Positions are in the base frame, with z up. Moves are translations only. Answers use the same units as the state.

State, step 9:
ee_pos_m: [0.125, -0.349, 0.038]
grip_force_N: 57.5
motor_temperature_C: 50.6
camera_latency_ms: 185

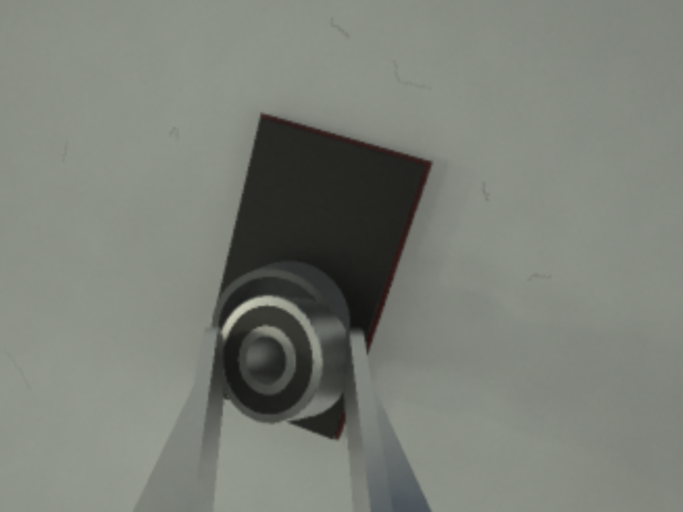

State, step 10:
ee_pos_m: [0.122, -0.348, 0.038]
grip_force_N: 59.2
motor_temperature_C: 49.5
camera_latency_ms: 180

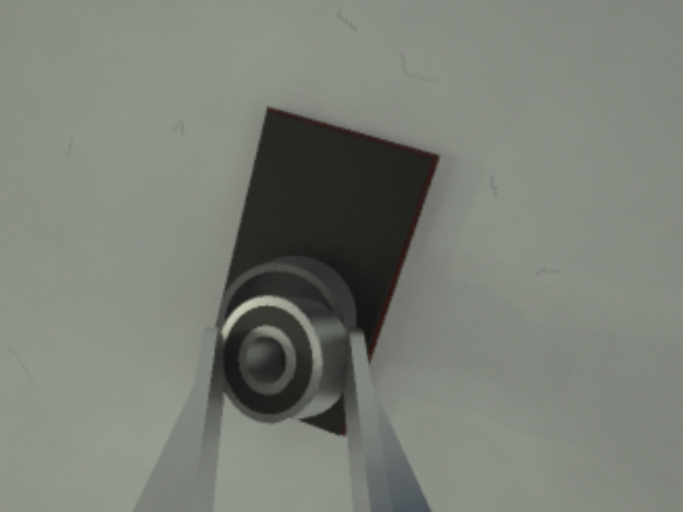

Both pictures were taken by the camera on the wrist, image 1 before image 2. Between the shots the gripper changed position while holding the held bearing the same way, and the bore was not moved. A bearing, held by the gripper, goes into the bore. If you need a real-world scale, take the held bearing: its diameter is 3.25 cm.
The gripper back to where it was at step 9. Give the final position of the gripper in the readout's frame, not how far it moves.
[0.125, -0.349, 0.038]
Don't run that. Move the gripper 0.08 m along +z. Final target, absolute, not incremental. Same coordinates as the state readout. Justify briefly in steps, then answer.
Now at [0.122, -0.348, 0.038]
Move by [0.000, 0.000, 0.080]
x: 0.122 + 0.000 = 0.122
y: -0.348 + 0.000 = -0.348
z: 0.038 + 0.080 = 0.118
Final answer: [0.122, -0.348, 0.118]
